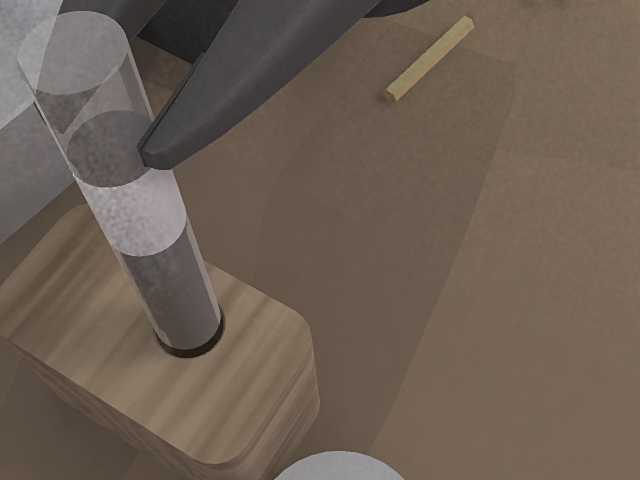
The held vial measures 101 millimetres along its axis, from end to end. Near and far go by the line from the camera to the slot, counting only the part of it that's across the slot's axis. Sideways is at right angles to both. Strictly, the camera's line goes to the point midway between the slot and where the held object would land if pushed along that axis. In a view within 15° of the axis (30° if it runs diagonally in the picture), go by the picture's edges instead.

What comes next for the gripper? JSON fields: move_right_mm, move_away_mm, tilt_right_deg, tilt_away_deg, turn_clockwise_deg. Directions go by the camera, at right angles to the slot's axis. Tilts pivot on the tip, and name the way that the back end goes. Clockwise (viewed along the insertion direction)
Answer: {"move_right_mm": -0.3, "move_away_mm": -0.2, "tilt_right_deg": 0, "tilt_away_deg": 0, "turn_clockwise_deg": 0}
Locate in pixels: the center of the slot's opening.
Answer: (189, 325)
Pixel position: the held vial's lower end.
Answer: (188, 320)
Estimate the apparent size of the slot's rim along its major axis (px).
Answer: 69 px
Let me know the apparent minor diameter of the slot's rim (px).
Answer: 61 px
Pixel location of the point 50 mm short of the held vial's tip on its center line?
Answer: (145, 220)
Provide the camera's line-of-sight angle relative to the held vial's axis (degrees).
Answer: 27 deg
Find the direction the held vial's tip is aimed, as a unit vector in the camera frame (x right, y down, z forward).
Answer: [0.04, 0.50, 0.87]
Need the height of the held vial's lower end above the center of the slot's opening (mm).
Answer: 3 mm
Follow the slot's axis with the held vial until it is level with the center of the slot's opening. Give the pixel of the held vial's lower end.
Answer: (189, 324)
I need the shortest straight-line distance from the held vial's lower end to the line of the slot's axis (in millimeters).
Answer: 0 mm
